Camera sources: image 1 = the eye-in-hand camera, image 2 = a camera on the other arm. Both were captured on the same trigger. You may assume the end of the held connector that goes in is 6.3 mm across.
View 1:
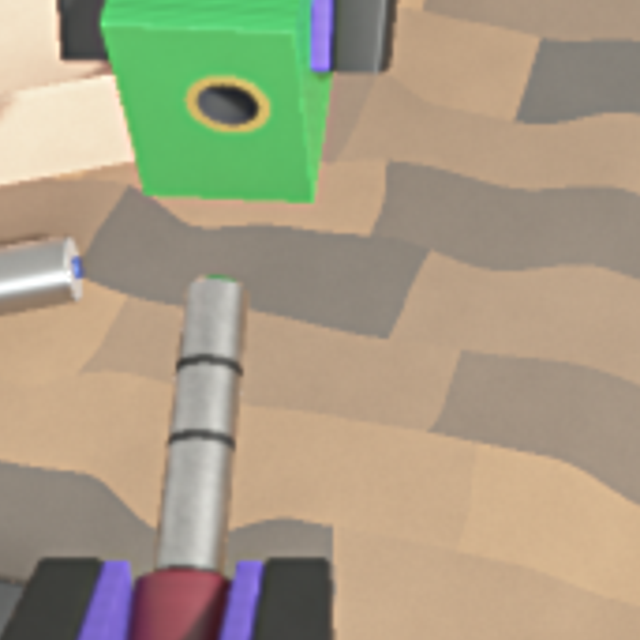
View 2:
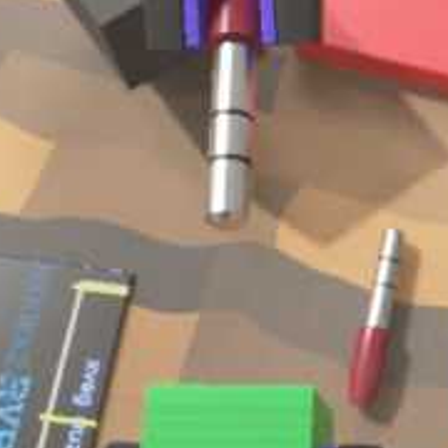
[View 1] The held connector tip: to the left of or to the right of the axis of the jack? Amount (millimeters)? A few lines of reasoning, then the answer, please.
Tip at [218, 285], jack at [228, 104]
Gap along the axis ≈ 23.9 mm
Pushed straight in, it lands at [251, 106]
Its miss has a component of 23.5 px right
Scale that way ≈ 9.17 px/mm
Offset = 23.5 / 9.17 = 2.6 mm
Answer: Right, 2.6 mm
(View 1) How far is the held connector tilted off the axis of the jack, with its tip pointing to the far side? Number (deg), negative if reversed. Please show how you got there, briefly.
If it were straight, the held connector would be seen about 56° from end-on
It's seen about 62° from end-on
Its rear end leans 62 - 56 = 6° to the far side, so its tip points to the near side
Answer: -6
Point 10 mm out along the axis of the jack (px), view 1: [213, 175]
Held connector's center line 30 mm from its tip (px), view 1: [187, 586]
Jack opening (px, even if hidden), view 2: [232, 397]
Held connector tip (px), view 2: [226, 225]
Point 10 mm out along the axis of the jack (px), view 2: [237, 323]
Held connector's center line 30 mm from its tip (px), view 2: [235, 49]
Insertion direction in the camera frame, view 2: [-0.01, 0.94, -0.34]
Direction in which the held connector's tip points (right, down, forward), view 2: [0.04, 0.89, -0.45]
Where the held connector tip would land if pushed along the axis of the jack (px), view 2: [212, 397]
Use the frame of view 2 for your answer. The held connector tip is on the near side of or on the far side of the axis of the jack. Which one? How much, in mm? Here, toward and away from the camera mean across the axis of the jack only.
Far side, 0.6 mm
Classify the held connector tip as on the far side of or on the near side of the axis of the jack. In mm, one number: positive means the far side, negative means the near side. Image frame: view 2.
0.6
